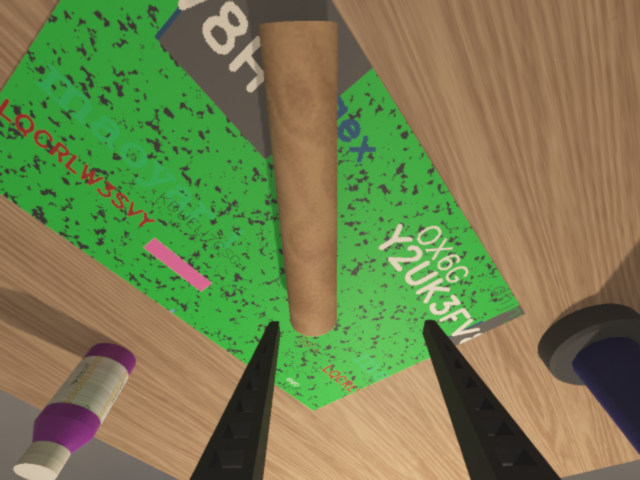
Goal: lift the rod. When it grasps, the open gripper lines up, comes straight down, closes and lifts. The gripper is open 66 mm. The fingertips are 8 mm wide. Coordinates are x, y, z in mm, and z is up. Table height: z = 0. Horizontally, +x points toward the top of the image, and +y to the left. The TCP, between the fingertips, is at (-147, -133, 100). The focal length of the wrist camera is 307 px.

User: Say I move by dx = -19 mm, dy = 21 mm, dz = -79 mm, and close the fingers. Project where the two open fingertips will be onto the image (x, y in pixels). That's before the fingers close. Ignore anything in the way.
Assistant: (264, 261) and (357, 261)

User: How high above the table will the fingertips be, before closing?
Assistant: 21 mm

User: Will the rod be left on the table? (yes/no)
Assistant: no
